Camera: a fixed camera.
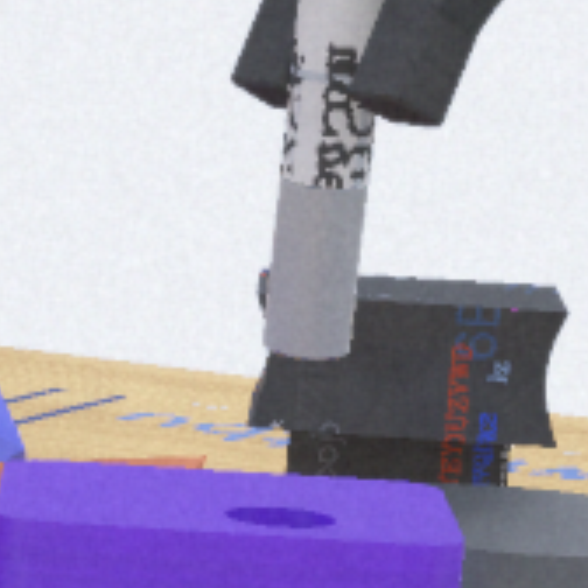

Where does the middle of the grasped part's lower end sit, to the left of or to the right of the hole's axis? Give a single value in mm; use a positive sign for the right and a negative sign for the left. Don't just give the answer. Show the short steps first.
Tip at [305, 349], hole at [280, 517]
Gap along the axis ≈ 19.5 mm
Pushed straight in, it lands at [293, 509]
Its miss has a component of 12.2 px to the right
Scale that way ≈ 8.4 px/mm
Offset = 12.2 / 8.4 = 1.5 mm
Answer: +1.5

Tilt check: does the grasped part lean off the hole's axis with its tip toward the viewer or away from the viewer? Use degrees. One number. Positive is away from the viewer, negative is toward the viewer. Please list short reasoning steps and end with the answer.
If it were straight, the grasped part would be seen about 82° from end-on
It's seen about 76° from end-on
Its back end leans 82 - 76 = 6° toward the viewer, so its tip points away from the viewer
Answer: +6

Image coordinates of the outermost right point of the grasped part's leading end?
[347, 353]

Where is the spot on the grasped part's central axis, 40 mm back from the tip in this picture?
[342, 19]

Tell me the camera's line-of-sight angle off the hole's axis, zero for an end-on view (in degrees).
80 degrees

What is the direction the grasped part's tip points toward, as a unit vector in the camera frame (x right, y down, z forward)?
[-0.06, 0.95, 0.31]
